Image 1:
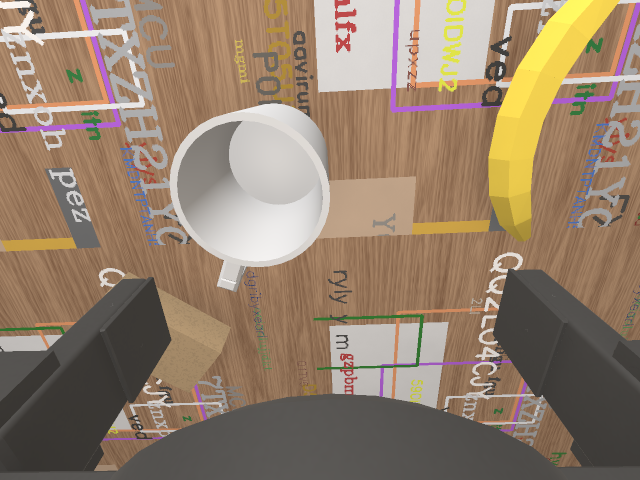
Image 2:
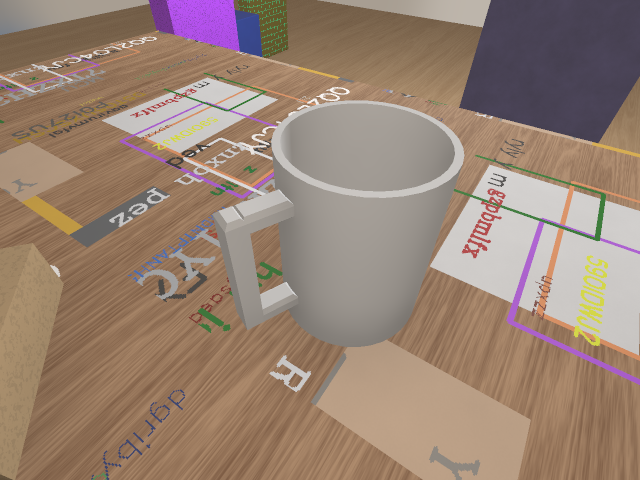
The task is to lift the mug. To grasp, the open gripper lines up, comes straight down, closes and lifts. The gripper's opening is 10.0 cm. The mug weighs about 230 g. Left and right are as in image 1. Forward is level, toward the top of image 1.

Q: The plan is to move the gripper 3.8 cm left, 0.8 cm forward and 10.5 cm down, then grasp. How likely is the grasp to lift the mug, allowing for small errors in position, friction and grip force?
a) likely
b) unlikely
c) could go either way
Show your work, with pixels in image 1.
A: Open fingertips: [177, 188] and [348, 183]
Their height above the table: 6.3 cm
Way in: clear.
The fingers overlap it by 3.4 cm from their tips.
Width at the pads: 7.5 cm
Once gripped, the pads press on it head-on.
Weight: about 230 g
Center of mass: [265, 180], 0.4 cm horizontally from the middle of where it's gripped
The pads can hold that.
Answer: a

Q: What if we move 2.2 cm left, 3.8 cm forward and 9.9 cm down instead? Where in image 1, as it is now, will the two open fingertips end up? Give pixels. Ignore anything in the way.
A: [191, 136] and [380, 130]

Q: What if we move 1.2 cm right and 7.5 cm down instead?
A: [253, 219] and [450, 213]

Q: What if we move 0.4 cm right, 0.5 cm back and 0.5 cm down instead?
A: [184, 312] and [499, 306]

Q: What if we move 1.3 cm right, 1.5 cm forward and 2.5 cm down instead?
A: [222, 230] and [510, 222]
